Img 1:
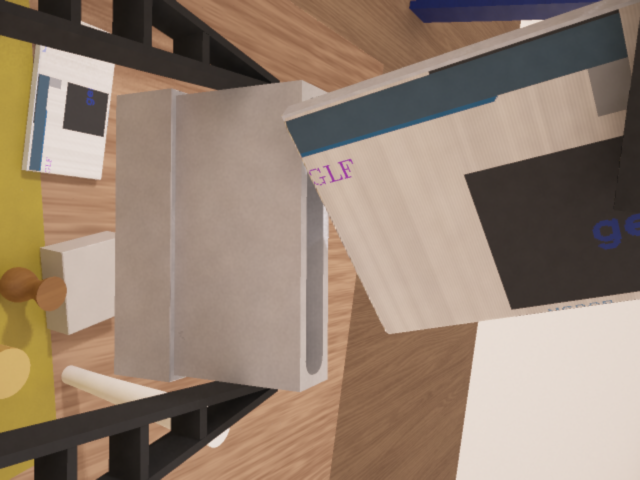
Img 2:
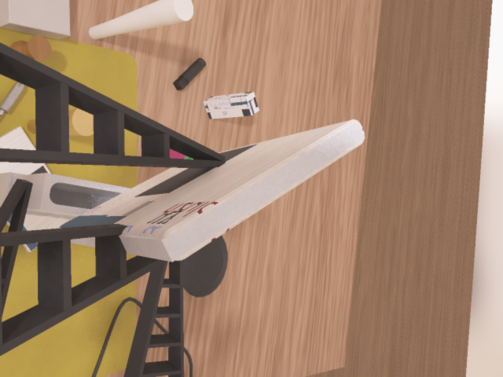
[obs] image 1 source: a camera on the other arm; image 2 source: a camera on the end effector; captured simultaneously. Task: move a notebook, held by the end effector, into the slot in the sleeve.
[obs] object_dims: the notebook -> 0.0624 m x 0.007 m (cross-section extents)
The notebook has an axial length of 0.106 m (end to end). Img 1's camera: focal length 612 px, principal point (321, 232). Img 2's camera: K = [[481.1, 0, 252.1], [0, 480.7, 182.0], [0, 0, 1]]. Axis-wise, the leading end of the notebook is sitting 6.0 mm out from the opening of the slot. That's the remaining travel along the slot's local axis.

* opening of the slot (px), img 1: (315, 235)
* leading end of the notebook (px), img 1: (342, 231)
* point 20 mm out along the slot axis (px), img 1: (397, 236)
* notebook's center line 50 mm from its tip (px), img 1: (571, 179)
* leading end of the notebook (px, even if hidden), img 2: (130, 198)
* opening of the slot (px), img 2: (125, 203)
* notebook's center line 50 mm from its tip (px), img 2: (179, 192)
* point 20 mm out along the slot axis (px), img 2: (150, 204)
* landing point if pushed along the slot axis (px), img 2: (123, 198)
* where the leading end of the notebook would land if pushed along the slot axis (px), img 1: (319, 230)

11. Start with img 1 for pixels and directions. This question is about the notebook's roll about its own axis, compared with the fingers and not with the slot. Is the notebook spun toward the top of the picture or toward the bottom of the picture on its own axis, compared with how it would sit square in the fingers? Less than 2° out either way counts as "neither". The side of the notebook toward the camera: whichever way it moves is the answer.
down

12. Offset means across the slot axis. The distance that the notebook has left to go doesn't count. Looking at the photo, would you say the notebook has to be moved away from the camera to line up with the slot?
No

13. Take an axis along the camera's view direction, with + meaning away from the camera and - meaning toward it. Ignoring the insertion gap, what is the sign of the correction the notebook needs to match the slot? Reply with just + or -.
-

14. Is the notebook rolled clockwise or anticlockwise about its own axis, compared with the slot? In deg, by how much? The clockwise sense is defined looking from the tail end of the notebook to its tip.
anticlockwise, 36°

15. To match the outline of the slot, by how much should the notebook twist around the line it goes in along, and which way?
Clockwise, 36°.

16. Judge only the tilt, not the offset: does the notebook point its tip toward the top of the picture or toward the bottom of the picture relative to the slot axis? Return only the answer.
down

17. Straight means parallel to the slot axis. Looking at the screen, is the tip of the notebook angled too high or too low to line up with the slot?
Too low

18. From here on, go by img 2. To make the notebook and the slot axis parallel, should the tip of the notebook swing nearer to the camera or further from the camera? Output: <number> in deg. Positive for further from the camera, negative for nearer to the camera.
-12

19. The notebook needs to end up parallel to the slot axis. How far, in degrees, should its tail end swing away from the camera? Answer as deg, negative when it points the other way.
+12
